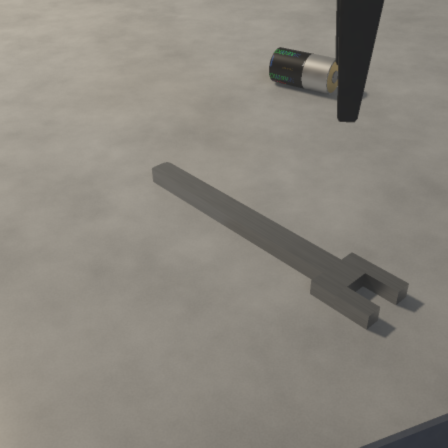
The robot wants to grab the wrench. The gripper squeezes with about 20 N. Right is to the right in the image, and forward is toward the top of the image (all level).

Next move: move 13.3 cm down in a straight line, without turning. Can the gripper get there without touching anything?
No.
